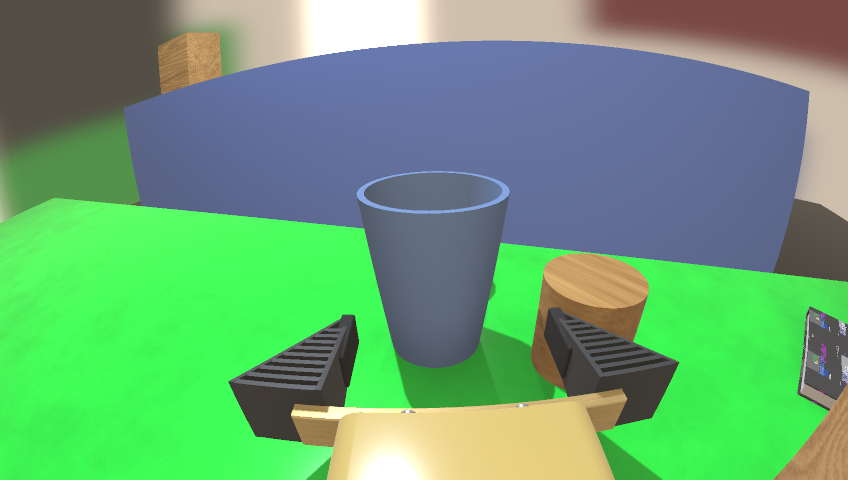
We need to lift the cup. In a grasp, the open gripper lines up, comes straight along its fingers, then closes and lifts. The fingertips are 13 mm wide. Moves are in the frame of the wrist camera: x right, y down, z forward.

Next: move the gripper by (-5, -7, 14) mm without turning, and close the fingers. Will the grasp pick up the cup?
No.

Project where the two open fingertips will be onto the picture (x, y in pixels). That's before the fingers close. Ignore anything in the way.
(351, 307) and (526, 302)

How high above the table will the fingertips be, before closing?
45 mm

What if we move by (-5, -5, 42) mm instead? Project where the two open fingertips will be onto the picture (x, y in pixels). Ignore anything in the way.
(362, 301) and (513, 297)

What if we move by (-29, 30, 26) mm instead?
(314, 369) and (472, 369)
